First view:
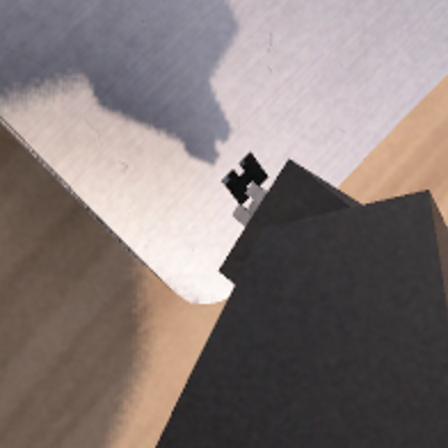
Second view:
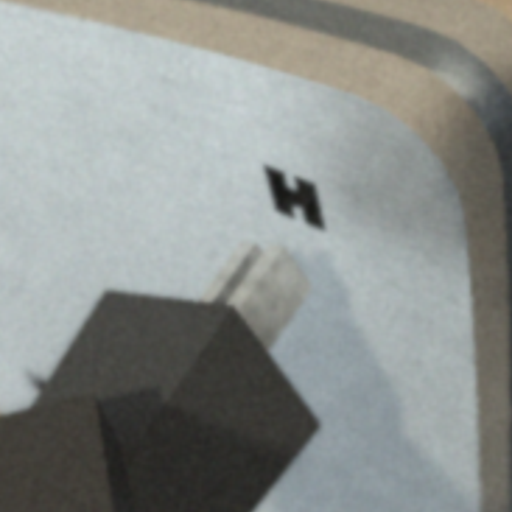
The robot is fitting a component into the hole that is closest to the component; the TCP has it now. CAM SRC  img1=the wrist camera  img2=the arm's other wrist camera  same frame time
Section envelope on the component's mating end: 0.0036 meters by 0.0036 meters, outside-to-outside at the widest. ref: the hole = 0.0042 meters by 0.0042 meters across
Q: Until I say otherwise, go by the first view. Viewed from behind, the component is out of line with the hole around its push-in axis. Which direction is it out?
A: Counterclockwise
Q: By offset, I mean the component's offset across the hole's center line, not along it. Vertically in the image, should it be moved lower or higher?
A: Higher
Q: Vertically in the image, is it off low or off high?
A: Low
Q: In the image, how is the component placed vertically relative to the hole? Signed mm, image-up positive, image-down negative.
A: -1.7 mm
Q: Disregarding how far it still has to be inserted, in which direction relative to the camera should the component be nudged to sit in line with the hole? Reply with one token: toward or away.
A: away
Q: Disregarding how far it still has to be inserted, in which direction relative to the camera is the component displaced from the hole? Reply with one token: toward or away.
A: toward
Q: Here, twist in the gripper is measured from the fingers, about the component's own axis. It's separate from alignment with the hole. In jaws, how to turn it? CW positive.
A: +18°
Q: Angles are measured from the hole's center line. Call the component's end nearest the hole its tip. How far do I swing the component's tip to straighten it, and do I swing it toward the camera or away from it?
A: 7°, toward the camera
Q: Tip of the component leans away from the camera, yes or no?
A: Yes
